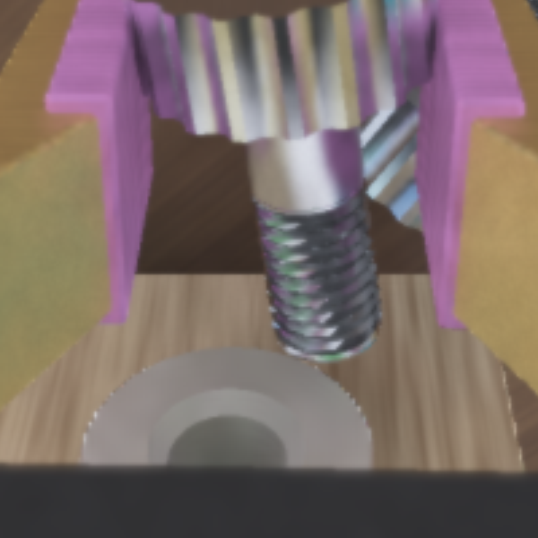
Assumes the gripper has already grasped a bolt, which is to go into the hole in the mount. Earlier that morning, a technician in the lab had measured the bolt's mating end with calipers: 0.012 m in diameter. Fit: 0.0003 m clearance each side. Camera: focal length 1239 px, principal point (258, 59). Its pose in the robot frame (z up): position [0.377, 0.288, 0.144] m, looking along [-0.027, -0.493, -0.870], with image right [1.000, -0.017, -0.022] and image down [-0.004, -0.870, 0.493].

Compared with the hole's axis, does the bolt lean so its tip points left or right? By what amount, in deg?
right, 7°
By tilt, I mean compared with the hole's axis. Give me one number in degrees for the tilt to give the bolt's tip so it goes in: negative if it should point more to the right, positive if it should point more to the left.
+7°
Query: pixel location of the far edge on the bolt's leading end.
(326, 293)
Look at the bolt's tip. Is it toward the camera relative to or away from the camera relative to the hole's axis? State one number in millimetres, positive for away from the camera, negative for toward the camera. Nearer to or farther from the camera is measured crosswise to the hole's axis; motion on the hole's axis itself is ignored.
9.9
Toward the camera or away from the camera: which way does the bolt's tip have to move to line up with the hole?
toward
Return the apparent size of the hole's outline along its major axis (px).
121 px
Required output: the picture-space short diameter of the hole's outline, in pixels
92 px
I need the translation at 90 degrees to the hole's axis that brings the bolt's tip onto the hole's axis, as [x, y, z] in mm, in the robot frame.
[-10.8, 0.0, 10.1]
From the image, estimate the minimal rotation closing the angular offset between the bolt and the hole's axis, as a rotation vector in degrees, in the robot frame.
[1, 0, -7]
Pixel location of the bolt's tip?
(328, 327)
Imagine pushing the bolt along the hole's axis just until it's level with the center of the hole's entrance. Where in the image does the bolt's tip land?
(328, 377)
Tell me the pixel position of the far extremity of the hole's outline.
(228, 402)
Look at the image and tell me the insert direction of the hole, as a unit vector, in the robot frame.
[0.00, -1.00, 0.00]
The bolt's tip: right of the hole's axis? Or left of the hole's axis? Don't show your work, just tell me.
right
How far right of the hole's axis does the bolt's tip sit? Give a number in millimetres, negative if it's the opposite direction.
10.9
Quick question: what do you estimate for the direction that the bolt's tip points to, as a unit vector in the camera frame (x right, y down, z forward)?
[0.14, 0.87, 0.47]
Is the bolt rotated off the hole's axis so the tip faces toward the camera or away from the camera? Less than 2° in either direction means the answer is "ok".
ok
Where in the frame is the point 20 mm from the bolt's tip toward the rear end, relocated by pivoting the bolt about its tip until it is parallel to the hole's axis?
(331, 174)
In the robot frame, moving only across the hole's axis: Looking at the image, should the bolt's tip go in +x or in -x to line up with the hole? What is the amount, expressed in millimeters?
-x, 10.8 mm
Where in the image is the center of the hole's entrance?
(226, 446)
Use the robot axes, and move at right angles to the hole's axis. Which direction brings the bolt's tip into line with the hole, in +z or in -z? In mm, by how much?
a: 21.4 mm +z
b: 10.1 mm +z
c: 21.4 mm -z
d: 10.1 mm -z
b
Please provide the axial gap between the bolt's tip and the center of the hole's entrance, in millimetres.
7.2 mm
